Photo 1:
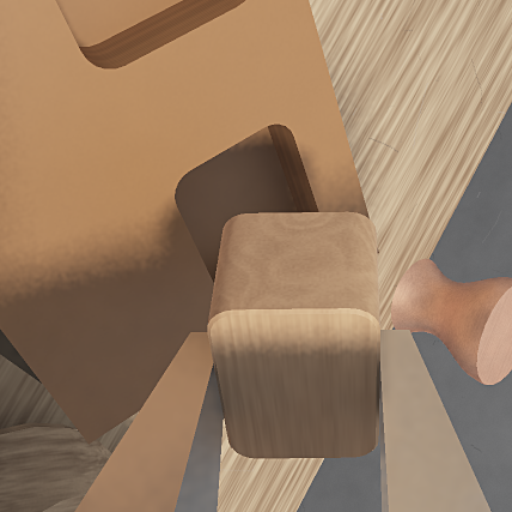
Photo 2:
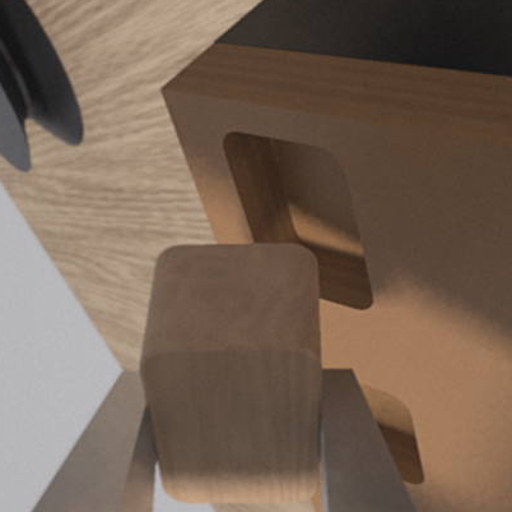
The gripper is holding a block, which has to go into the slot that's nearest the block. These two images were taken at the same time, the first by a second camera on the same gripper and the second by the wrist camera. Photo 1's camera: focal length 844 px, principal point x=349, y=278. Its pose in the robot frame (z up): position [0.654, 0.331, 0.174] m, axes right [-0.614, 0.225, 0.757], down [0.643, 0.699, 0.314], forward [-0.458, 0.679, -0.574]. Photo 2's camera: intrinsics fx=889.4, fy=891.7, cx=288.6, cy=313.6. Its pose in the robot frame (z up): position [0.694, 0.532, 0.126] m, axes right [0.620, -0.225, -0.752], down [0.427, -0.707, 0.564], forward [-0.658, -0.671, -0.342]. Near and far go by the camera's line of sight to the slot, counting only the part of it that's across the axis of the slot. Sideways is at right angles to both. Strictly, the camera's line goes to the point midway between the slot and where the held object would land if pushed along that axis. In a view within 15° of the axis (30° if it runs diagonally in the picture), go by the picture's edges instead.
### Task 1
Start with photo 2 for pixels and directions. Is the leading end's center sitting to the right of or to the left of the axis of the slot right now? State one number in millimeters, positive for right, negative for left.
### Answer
4
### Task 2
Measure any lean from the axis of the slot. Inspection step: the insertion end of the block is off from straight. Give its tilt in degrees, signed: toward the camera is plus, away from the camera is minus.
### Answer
-24.2°
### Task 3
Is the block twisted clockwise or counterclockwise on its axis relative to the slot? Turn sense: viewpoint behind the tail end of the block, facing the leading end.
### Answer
clockwise
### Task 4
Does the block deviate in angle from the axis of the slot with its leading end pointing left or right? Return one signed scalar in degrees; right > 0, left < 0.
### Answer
-25.2
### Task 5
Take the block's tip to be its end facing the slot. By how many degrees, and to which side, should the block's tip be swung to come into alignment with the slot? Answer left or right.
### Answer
25.2 degrees, right
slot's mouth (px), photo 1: x=258, y=224
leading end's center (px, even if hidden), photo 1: x=304, y=291
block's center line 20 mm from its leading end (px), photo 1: x=299, y=379
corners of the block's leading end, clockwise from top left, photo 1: x=223, y=214, x=373, y=212, x=372, y=356, x=245, y=358
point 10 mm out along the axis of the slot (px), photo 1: x=283, y=247
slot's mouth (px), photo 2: x=299, y=224
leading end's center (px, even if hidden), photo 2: x=241, y=326
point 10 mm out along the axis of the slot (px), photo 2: x=269, y=259
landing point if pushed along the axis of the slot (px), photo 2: x=319, y=235
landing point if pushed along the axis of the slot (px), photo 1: x=238, y=229
